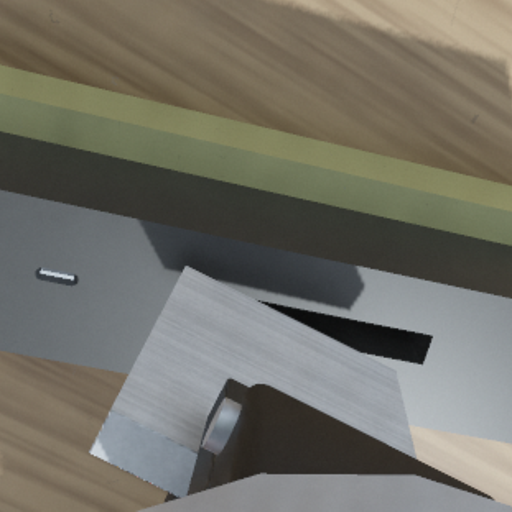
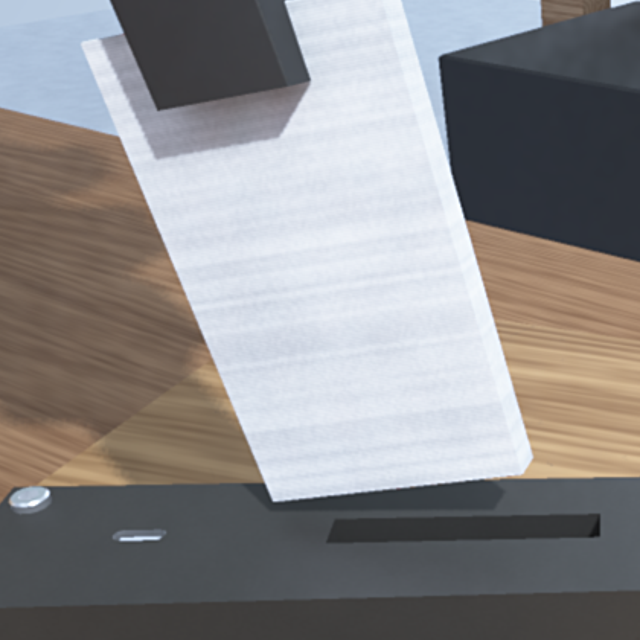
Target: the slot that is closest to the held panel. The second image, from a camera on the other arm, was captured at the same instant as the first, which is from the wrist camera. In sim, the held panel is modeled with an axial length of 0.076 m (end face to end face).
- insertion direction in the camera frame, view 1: [-0.13, -0.29, 0.95]
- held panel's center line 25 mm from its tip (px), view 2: (354, 346)
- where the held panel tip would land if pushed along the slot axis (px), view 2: (409, 521)
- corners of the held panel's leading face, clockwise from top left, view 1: (185, 265), (395, 370), (381, 397), (171, 293)
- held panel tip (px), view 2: (402, 480)
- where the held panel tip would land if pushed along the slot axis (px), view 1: (278, 310)
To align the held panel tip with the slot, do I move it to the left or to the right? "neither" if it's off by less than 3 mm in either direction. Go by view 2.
right
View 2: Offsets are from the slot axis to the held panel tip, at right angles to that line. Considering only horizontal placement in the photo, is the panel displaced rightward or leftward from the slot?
It's displaced leftward.
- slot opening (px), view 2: (467, 528)
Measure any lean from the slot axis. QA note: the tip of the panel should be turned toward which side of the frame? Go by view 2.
Left
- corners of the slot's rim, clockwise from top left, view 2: (334, 518), (600, 513), (599, 537), (325, 543)
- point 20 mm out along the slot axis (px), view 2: (455, 432)
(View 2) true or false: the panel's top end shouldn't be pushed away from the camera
true
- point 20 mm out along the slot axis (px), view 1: (340, 380)
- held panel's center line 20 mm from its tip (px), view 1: (280, 365)
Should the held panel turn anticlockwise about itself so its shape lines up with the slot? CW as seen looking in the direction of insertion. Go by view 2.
yes
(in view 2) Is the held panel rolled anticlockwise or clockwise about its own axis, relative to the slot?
clockwise
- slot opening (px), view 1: (323, 329)
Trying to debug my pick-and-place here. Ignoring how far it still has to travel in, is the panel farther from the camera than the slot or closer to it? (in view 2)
Farther
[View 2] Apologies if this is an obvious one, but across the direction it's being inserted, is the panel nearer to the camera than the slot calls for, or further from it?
further
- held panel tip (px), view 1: (283, 331)
